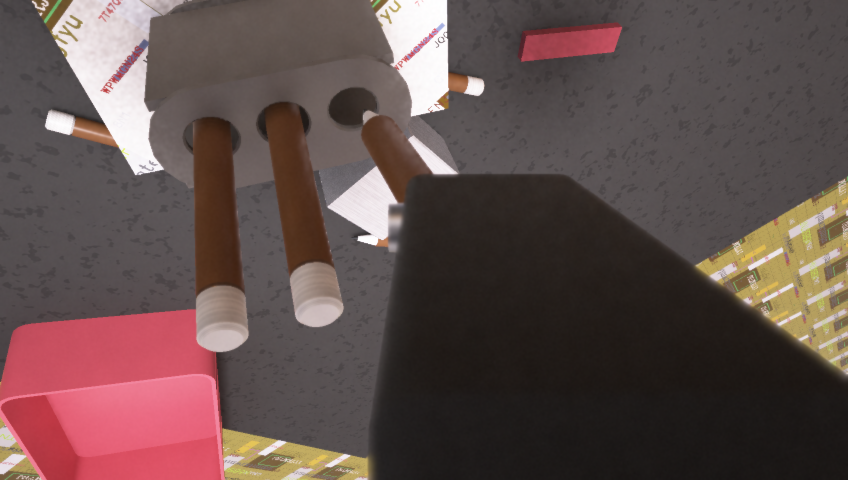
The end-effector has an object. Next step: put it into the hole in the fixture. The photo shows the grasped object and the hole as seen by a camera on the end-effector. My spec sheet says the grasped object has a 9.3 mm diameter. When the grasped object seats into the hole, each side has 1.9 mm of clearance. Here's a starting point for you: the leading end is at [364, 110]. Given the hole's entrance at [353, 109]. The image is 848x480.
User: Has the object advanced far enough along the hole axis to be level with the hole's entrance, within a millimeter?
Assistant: yes
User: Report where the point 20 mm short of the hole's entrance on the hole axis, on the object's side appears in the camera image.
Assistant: [369, 157]
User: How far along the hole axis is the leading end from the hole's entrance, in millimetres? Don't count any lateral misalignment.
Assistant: 0.3 mm
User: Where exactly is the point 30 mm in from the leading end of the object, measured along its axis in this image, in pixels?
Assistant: [393, 154]
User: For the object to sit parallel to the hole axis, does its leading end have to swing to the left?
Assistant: no
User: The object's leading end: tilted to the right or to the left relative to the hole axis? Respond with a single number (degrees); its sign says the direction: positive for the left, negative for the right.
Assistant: 5
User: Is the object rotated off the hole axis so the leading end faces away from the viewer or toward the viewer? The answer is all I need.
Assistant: away
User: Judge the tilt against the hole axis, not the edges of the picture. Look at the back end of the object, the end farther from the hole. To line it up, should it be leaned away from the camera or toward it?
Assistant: Away
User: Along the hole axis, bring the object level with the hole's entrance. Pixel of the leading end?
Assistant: [364, 109]
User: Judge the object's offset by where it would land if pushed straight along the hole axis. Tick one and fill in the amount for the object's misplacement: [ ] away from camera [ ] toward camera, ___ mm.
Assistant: Away from camera, 1.1 mm
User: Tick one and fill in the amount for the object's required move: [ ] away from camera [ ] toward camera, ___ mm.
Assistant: Toward camera, 1.1 mm
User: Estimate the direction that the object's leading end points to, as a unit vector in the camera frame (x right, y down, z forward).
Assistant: [-0.30, -0.52, 0.80]
